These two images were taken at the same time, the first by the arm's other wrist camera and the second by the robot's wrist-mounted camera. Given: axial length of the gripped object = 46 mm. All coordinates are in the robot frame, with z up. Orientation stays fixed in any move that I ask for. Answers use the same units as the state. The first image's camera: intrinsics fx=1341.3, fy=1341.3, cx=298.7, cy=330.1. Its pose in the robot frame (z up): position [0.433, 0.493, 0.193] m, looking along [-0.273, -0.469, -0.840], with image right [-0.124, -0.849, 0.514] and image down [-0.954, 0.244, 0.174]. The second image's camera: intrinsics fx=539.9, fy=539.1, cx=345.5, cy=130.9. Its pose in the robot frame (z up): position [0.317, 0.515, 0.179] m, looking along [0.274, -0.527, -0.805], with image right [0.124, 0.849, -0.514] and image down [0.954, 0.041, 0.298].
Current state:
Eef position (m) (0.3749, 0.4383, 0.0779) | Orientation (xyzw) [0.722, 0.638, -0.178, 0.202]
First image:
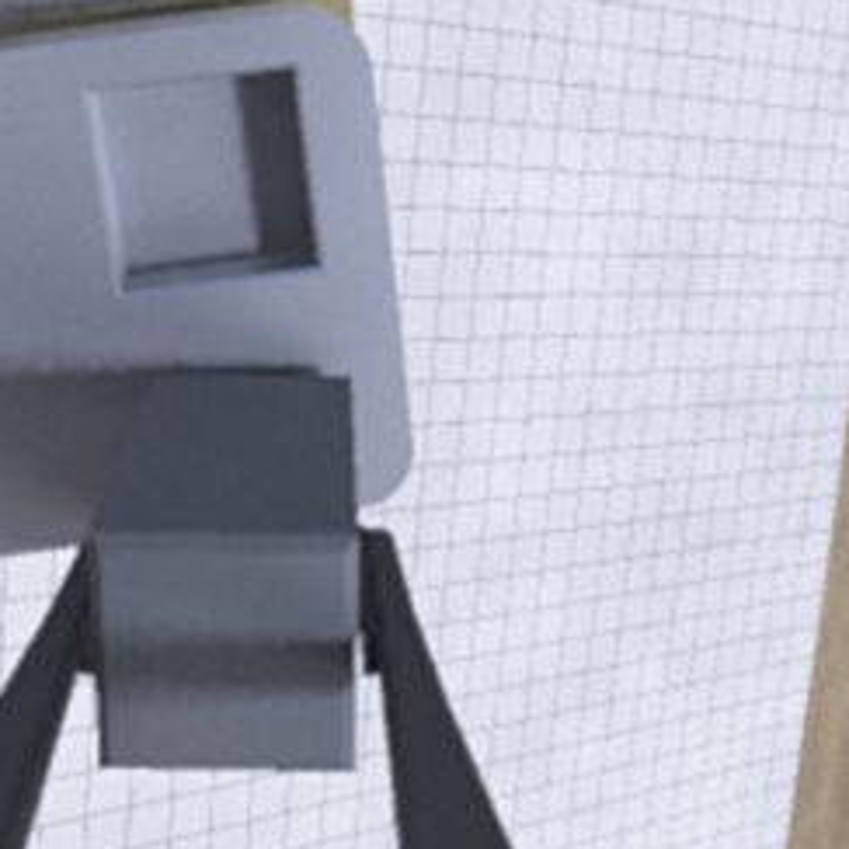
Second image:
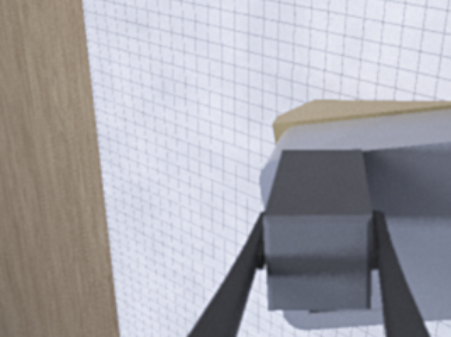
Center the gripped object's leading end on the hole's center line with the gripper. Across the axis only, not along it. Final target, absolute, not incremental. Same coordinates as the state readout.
(0.4084, 0.4392, 0.0774)
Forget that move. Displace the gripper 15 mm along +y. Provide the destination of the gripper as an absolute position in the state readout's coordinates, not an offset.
(0.3749, 0.4533, 0.0779)
